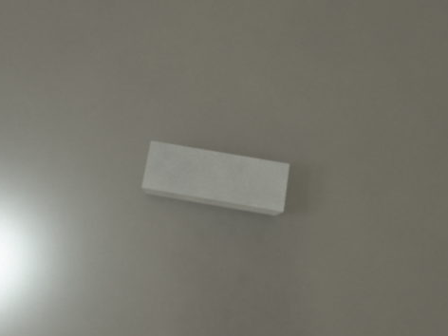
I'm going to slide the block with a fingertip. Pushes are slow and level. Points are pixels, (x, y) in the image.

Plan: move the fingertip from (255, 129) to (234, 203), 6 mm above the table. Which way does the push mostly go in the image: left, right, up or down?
down

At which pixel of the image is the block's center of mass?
(214, 179)

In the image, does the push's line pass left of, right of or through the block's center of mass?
Right of it

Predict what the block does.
It slides, and turns clockwise by about 50° (seen from above).
